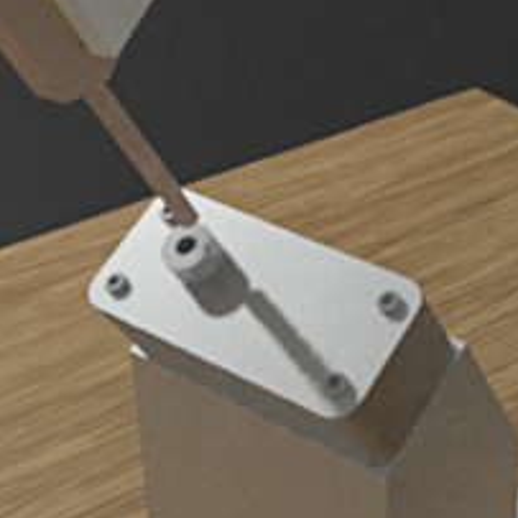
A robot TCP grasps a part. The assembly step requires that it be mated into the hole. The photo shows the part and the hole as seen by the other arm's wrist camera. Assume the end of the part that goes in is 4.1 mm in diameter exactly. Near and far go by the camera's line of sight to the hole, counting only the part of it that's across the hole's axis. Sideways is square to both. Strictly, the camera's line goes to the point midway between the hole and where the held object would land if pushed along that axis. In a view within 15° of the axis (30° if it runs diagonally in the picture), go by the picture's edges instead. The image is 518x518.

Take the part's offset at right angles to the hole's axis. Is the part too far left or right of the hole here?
right

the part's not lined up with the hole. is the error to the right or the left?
to the right

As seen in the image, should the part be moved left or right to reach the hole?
Left

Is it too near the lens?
No

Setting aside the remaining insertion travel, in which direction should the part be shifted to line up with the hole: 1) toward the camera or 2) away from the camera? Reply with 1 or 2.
1

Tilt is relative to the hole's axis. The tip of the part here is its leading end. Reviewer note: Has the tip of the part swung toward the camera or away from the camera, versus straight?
The tip has swung 8° toward the camera.

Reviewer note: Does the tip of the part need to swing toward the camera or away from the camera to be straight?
The tip needs to swing 8° away from the camera.

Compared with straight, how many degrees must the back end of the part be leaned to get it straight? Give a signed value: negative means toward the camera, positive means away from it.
-8°
